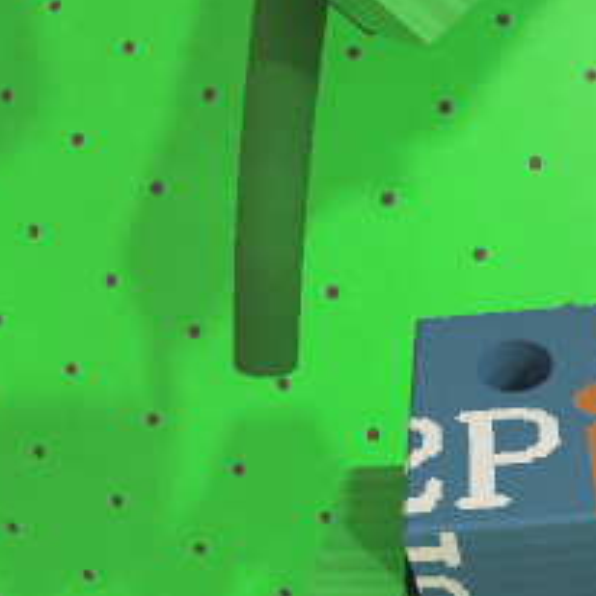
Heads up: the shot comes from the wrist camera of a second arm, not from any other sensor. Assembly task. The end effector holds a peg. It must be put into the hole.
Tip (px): (265, 363)
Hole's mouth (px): (514, 365)
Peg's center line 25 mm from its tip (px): (282, 77)
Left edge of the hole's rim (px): (476, 374)
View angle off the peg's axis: 64 degrees
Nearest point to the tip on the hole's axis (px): (513, 354)
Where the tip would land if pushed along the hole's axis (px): (269, 373)
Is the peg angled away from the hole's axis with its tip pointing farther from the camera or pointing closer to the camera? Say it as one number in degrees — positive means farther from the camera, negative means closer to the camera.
-14
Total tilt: 21 degrees
